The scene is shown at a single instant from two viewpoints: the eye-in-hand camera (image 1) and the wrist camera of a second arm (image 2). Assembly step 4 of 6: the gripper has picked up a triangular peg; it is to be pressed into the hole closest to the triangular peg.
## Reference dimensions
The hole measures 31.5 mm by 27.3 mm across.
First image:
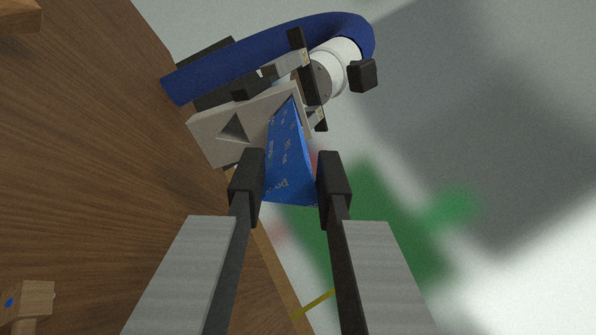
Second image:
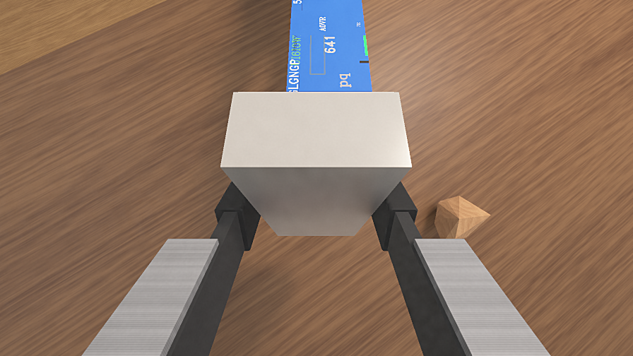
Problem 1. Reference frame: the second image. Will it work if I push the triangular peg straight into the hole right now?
Yes. It's lined up and straight, so slide it straight in.
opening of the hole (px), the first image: (287, 114)
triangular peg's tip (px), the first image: (287, 116)
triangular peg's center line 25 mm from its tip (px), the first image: (288, 126)
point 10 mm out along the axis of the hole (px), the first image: (287, 117)
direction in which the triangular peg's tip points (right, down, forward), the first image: [-0.07, -0.52, 0.85]
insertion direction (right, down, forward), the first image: [-0.07, -0.52, 0.85]
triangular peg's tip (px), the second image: (328, 107)
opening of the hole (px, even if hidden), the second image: (328, 120)
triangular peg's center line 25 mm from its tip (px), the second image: (327, 61)
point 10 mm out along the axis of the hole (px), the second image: (327, 99)
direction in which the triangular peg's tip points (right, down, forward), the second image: [0.00, 0.92, -0.39]
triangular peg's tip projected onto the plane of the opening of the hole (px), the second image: (328, 120)
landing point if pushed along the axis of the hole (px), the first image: (287, 114)
